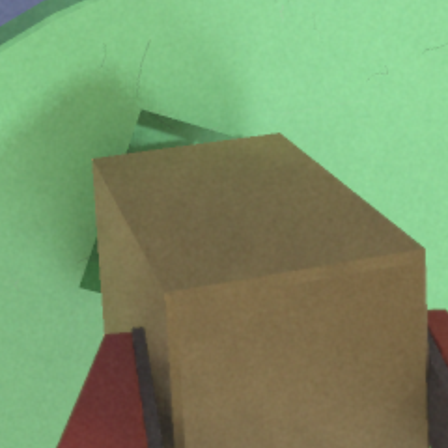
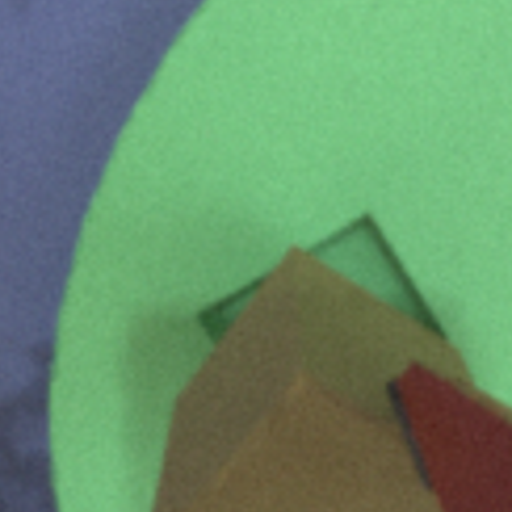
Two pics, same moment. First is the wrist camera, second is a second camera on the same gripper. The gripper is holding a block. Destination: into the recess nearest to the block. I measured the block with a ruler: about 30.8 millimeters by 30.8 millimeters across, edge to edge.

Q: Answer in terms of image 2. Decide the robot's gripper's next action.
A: Turn the block 23° clockwise, as seen from its rear end. Move the block 3.0 mm right and 1.4 mm to the near side. Then guide it straight in.
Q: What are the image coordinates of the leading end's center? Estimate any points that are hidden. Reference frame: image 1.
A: [191, 235]
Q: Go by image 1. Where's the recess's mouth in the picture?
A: [195, 222]
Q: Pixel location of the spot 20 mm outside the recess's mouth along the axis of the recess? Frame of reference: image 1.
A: [238, 280]
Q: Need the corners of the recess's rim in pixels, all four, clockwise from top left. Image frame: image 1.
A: [141, 109], [308, 158], [247, 329], [78, 287]
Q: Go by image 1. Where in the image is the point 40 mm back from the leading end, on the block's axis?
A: [298, 389]
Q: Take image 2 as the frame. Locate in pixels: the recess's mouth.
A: [332, 343]
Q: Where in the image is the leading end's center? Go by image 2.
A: [317, 373]
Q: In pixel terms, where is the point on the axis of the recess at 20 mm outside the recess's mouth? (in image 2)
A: [341, 403]
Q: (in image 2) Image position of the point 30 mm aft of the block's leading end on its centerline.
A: [326, 481]
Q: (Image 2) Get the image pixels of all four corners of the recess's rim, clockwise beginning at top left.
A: [193, 314], [369, 211], [466, 367], [297, 460]
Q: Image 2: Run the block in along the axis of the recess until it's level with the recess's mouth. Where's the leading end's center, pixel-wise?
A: [315, 353]
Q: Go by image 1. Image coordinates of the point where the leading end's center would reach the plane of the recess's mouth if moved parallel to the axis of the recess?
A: [178, 217]
